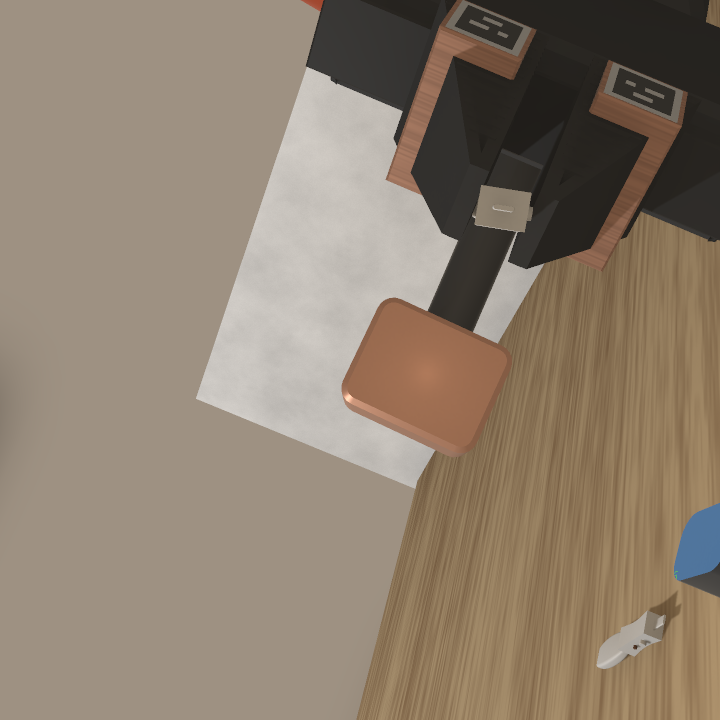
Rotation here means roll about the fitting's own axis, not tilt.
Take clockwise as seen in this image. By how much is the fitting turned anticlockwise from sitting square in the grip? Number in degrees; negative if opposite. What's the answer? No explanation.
14
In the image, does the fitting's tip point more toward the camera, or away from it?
Toward
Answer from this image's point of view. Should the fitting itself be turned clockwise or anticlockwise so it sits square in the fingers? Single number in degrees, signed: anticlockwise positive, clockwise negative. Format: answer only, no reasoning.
-14
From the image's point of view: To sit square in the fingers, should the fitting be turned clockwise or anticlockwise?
Clockwise
